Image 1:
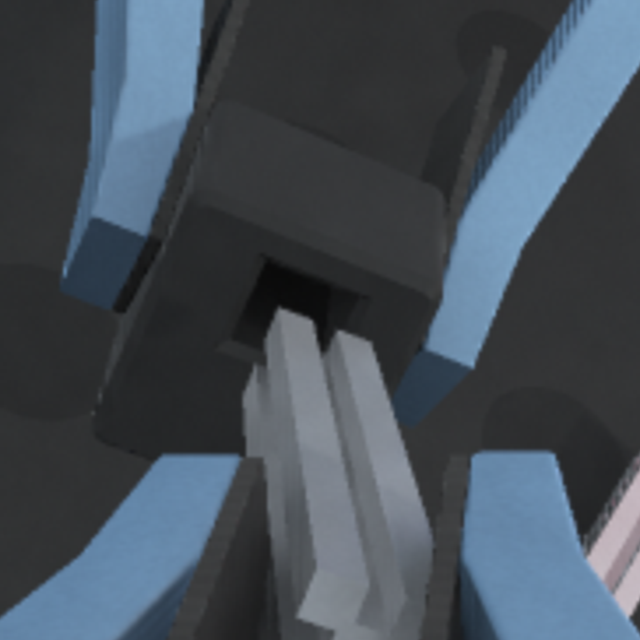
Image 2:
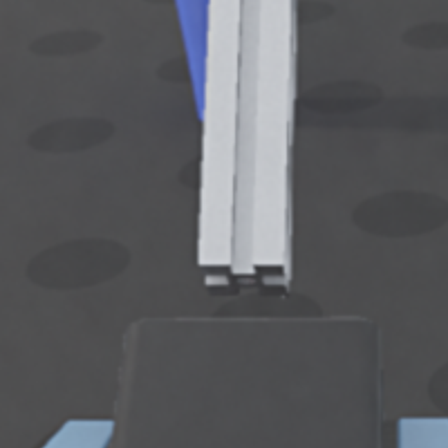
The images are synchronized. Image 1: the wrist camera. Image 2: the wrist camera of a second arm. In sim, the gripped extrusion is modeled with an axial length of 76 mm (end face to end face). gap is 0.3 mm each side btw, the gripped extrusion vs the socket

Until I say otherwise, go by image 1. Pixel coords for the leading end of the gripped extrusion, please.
(306, 369)

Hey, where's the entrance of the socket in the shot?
(293, 323)

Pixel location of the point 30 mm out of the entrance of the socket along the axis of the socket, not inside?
(270, 482)

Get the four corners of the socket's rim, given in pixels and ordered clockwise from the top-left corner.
(265, 265), (358, 303), (320, 380), (228, 344)

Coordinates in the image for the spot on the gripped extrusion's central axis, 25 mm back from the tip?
(319, 439)

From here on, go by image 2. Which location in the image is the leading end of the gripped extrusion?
(245, 280)

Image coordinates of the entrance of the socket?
(254, 367)

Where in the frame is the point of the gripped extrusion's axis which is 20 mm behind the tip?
(250, 132)

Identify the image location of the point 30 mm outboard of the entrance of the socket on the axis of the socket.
(266, 183)

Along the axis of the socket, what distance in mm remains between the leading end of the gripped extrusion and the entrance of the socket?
11.6 mm

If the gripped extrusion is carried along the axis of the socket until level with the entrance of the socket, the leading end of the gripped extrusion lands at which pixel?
(239, 356)

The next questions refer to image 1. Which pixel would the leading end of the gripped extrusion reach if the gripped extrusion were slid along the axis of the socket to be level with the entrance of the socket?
(313, 312)

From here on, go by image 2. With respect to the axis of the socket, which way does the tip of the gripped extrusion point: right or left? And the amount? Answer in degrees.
Right, 2°

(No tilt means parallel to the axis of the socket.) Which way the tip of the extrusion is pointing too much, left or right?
It points too much to the right.

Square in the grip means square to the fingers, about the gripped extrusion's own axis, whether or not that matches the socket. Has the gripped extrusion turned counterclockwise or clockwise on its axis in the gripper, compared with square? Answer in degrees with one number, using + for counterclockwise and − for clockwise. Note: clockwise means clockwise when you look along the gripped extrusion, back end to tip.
-24

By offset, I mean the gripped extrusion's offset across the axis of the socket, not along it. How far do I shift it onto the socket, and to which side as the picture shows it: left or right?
1.8 mm to the right

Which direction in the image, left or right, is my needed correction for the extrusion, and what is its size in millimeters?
Right, 1.8 mm

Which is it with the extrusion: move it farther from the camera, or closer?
Move it farther from the camera, 1.9 mm.

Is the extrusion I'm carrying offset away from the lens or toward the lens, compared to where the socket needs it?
It's offset toward the lens.

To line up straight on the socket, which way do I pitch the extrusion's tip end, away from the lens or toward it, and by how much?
Toward the lens, 18°

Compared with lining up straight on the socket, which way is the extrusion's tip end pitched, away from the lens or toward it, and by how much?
Away from the lens, 18°
